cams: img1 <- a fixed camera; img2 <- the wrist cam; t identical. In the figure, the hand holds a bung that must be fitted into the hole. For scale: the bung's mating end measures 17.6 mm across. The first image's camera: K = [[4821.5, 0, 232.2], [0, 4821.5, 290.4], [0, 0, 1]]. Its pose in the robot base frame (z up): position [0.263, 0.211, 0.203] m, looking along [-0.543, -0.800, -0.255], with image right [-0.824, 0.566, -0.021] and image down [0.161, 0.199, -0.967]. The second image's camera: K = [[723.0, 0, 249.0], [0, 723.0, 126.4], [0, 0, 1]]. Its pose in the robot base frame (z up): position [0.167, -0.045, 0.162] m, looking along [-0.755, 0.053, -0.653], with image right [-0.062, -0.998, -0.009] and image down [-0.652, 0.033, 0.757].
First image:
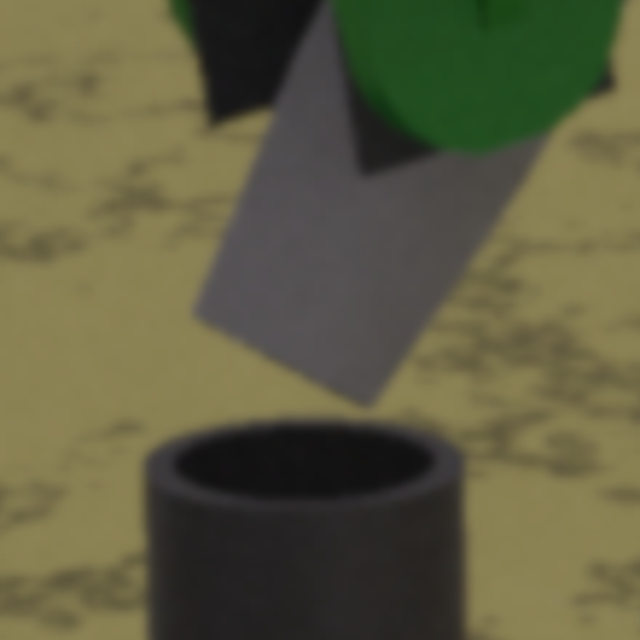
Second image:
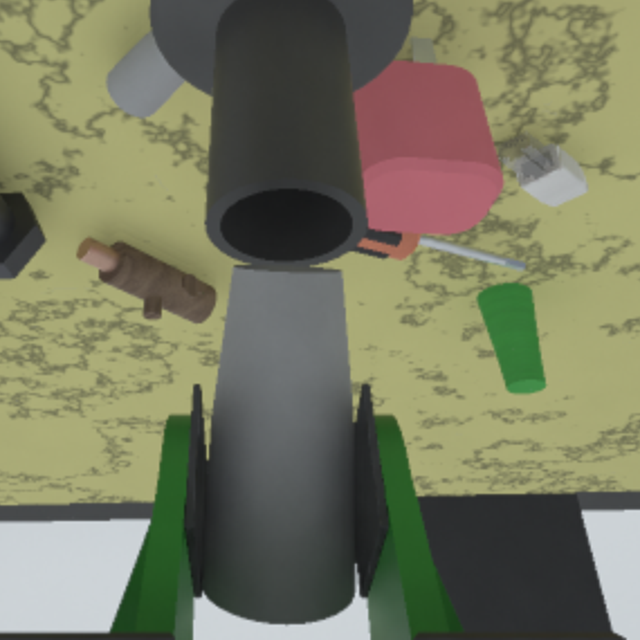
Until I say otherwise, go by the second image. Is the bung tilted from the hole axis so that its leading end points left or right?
Right
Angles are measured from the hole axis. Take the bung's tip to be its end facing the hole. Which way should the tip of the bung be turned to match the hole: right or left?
Left
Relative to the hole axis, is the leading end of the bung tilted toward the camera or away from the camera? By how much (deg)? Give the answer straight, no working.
Toward, 33 degrees
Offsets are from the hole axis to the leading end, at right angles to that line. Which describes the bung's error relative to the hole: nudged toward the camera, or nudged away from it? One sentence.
It's nudged toward the camera.
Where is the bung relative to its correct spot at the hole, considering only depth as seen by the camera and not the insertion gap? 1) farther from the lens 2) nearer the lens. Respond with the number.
2
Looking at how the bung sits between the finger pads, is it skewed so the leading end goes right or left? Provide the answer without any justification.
Right
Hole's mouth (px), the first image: [303, 461]
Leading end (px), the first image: [280, 363]
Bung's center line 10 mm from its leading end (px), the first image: [350, 231]
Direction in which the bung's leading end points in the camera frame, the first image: [-0.47, 0.88, -0.03]
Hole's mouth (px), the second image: [286, 227]
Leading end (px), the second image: [287, 268]
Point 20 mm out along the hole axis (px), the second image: [290, 373]
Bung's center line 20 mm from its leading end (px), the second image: [282, 434]
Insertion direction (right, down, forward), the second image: [0.01, -0.76, 0.65]
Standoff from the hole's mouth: 7 mm
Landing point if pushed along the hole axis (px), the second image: [286, 220]
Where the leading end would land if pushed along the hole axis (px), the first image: [282, 466]
